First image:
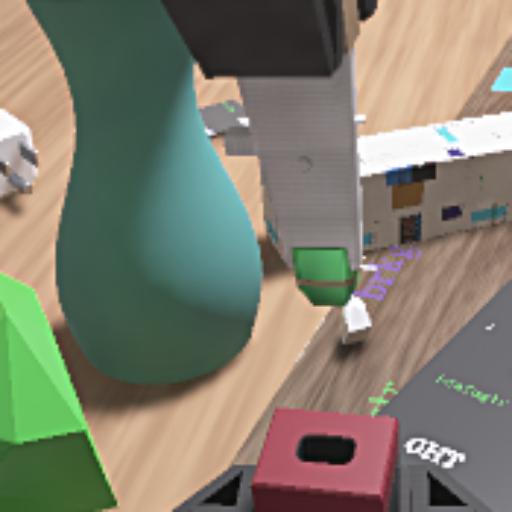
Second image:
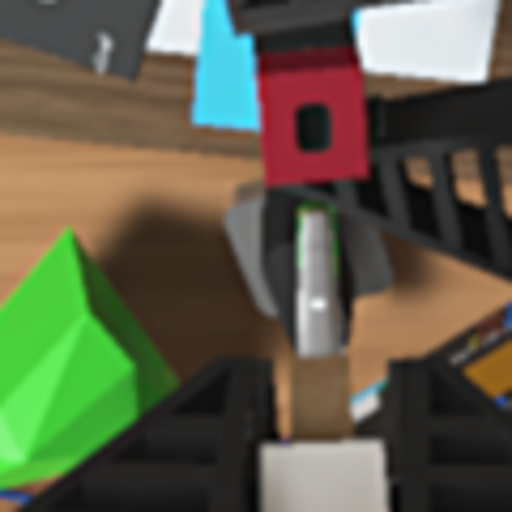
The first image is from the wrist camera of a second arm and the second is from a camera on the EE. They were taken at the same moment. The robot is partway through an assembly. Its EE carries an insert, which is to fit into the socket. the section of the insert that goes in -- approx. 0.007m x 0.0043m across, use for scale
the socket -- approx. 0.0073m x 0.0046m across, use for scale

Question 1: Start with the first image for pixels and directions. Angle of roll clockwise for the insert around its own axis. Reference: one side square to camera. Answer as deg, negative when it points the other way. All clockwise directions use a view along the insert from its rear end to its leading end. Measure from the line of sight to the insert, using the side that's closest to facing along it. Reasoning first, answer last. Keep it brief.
Across its leading end, its midline runs from (313, 299) to (350, 300)
Square to the camera, that would run from (312, 302) to (350, 296)
So it's rolled about 17° clockwise
Final answer: 17
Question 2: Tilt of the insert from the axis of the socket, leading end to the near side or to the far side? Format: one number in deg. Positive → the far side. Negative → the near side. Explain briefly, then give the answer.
Leading end at (331, 299)
20 mm back along its center line: (306, 143)
If it were straight, that would be at (319, 148)
The difference has a component of 7.6 px to the far side
At about 4.87 px/mm, that's 7.6 / 4.87 = 1.6 mm
Its rear end leans asin(1.6 / 20) = 5° that way, so its leading end points to the near side
Final answer: -5
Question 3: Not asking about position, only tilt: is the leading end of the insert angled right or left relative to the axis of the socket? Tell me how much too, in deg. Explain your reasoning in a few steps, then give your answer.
Leading end at (331, 299)
20 mm back along its center line: (306, 143)
If it were straight, that would be at (319, 148)
The difference has a component of 12.4 px left
At about 9.62 px/mm, that's 12.4 / 9.62 = 1.3 mm
Its rear end leans asin(1.3 / 20) = 4° that way, so its leading end points right
Final answer: right, 4°
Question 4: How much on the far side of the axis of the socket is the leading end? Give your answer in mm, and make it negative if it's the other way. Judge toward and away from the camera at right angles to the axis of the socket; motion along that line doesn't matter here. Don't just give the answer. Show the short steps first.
The first image: leading end at (331, 299), socket at (326, 449)
The second image: leading end at (316, 215), socket at (313, 128)
Let g be the gap along the axis, d the offset away from the first image's camera, and s the offset to the right in the first image
s ≈ 2.3 mm
In the first image it looks 16.9 mm out along the axis: 0.68 g + 0.73 d - 0.01 s = 16.9
In the second image it looks -1.1 mm across the axis (right is positive): -0.98 d - 0.19 s = -1.1
Solving: g = 24.2 mm, d = 0.7 mm
Final answer: 0.7
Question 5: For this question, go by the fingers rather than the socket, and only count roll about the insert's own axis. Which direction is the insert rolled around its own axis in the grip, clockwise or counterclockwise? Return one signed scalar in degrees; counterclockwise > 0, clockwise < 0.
0
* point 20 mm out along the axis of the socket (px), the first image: (314, 332)
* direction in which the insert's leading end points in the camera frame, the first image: [0.11, 0.79, 0.60]
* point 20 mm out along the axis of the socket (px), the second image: (325, 210)
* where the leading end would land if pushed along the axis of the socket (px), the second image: (303, 115)
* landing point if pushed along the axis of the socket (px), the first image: (343, 443)
